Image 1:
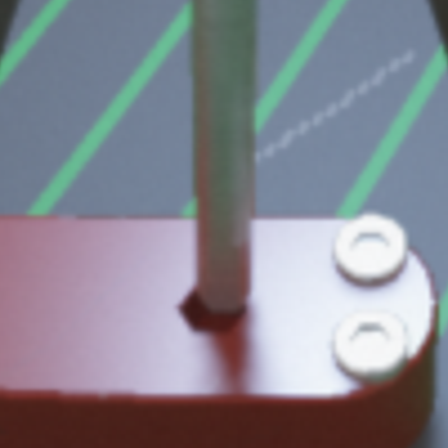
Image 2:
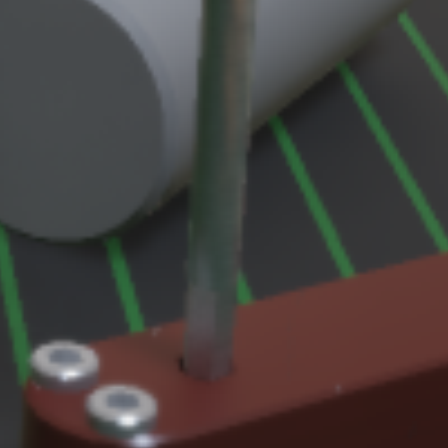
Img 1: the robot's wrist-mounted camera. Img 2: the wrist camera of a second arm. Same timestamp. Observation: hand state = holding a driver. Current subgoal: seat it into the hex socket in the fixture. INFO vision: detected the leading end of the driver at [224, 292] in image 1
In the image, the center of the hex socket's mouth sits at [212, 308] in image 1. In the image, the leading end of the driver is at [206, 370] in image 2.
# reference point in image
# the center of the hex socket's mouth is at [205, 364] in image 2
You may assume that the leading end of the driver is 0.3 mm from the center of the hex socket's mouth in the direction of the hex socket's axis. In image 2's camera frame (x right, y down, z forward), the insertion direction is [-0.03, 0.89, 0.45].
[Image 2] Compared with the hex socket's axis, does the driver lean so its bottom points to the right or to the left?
right
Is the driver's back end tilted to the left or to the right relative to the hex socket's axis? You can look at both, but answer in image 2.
left
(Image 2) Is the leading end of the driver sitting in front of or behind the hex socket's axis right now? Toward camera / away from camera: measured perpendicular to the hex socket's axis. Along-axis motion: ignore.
in front
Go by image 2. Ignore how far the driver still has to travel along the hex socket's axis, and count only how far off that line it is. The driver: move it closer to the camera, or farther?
Farther
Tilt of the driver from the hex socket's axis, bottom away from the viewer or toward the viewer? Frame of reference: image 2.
away
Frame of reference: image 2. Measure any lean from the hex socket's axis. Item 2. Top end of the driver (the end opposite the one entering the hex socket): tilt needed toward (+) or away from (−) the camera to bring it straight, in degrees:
-5°
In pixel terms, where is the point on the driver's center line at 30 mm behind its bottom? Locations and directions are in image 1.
[224, 64]
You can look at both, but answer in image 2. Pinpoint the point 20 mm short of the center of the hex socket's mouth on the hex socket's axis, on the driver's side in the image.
[224, 167]
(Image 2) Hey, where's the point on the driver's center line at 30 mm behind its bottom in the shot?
[224, 78]
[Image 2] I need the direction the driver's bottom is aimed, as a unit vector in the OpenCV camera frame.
[0.01, 0.85, 0.53]
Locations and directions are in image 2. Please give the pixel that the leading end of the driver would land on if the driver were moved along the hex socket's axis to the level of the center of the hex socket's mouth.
[206, 373]
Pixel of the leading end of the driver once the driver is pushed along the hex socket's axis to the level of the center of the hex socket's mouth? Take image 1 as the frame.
[224, 294]
